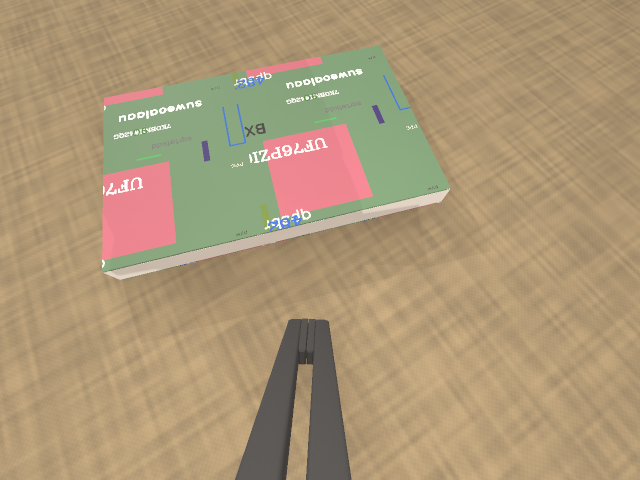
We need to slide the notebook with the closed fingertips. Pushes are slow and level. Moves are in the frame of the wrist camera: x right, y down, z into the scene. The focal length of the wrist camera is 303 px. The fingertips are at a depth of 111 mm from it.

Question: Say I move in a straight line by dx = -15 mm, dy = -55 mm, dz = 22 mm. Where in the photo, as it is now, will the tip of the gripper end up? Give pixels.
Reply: [276, 186]

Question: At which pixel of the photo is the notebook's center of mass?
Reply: [266, 148]

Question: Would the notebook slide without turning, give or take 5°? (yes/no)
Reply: yes

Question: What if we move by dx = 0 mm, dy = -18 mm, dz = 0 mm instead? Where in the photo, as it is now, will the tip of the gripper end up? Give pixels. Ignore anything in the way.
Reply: [307, 274]
